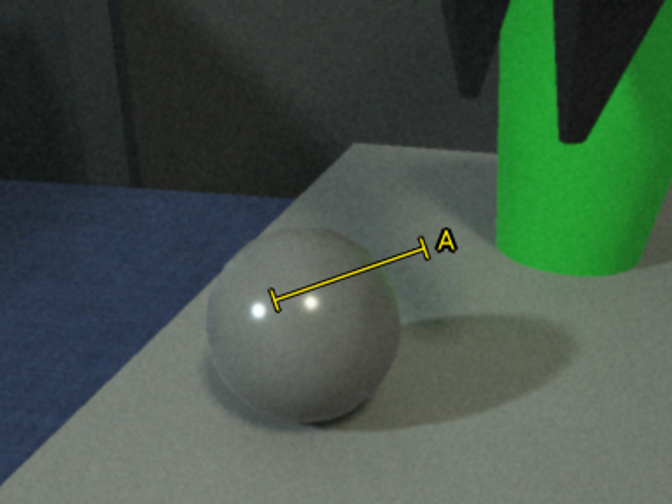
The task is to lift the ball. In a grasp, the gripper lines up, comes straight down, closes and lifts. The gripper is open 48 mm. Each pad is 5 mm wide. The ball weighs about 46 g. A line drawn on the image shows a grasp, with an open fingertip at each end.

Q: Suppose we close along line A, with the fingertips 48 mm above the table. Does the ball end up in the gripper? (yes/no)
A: no
